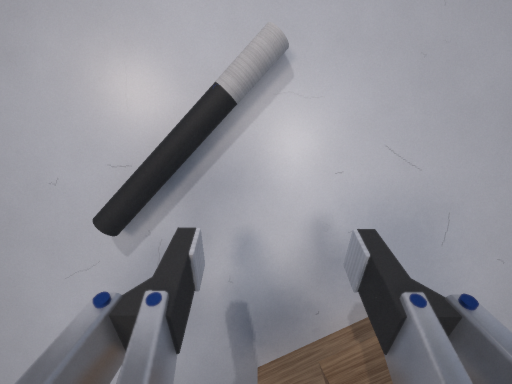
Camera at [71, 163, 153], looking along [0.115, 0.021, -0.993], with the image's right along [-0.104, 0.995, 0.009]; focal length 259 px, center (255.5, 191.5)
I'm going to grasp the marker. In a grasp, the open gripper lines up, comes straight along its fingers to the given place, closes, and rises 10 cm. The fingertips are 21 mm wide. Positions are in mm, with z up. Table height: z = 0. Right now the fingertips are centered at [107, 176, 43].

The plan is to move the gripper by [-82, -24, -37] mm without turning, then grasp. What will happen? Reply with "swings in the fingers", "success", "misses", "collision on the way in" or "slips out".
success

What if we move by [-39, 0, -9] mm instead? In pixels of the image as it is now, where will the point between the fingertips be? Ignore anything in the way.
[283, 157]

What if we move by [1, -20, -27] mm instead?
[235, 228]
